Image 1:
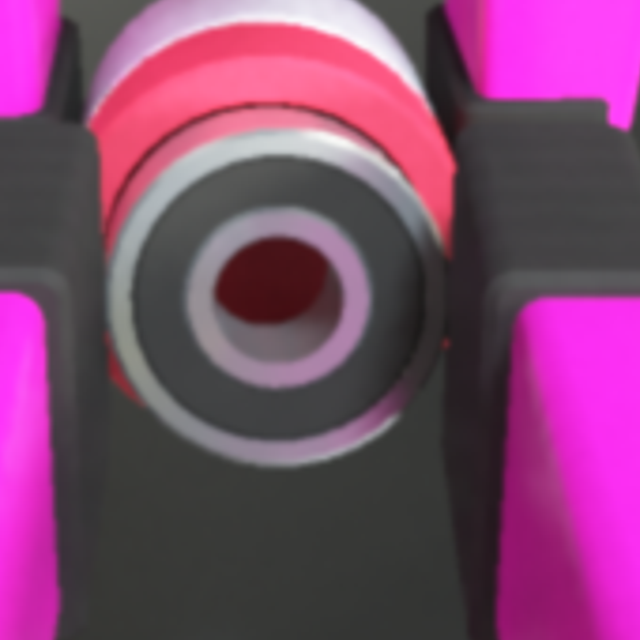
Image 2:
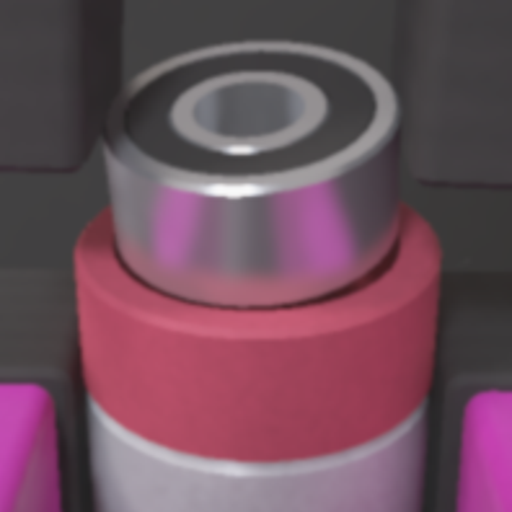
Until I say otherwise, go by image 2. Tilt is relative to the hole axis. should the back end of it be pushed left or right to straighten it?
right

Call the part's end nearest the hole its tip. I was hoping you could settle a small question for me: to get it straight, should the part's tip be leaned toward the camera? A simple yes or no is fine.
Yes

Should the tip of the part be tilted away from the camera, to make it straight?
No
